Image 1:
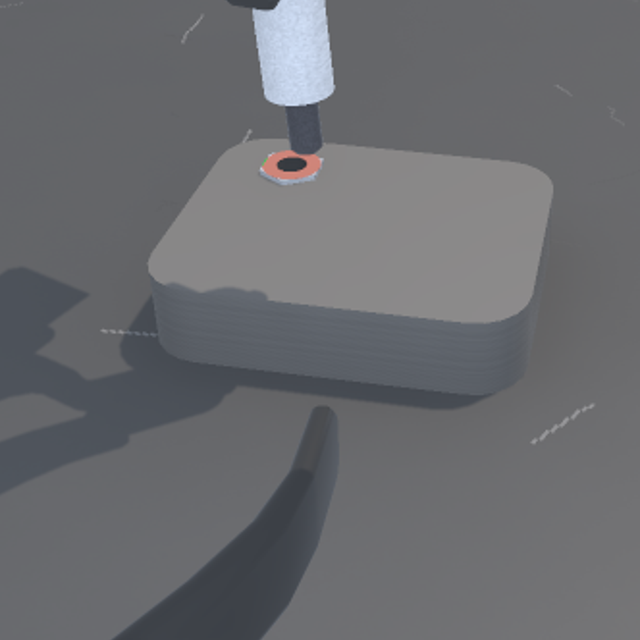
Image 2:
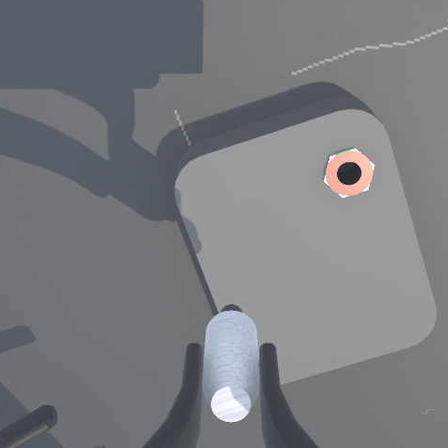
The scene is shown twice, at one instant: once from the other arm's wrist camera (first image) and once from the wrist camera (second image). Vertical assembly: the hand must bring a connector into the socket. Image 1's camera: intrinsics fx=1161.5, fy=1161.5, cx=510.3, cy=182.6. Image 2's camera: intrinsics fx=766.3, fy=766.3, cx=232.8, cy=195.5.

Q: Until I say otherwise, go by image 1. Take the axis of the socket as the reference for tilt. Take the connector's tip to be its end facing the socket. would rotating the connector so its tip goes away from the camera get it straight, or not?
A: yes

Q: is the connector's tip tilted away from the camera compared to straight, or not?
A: no

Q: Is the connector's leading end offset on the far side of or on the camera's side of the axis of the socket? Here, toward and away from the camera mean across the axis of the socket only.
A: Camera's side

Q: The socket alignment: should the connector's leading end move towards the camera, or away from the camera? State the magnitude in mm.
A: 40.0 mm away

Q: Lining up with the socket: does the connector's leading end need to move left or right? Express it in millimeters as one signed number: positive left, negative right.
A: 3.0

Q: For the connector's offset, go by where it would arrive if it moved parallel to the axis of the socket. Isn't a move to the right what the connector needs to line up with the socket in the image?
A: No

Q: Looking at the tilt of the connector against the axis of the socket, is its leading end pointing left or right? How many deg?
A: 3.4 deg right

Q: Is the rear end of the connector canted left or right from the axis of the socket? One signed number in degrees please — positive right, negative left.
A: -3.4
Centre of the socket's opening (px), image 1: [291, 164]
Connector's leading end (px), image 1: [307, 150]
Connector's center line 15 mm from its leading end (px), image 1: [296, 68]
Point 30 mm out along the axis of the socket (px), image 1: [282, 31]
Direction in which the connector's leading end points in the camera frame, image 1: [0.03, 0.87, 0.49]
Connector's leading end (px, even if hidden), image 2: [231, 313]
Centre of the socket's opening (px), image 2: [349, 173]
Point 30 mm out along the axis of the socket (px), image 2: [369, 214]
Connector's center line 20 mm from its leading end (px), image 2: [231, 352]
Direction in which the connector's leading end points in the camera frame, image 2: [0.00, -0.26, 0.97]
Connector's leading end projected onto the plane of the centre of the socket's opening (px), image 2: [231, 268]
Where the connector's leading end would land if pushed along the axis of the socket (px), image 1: [314, 274]

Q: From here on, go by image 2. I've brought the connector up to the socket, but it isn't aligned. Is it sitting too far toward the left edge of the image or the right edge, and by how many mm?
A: The left edge, 34.9 mm
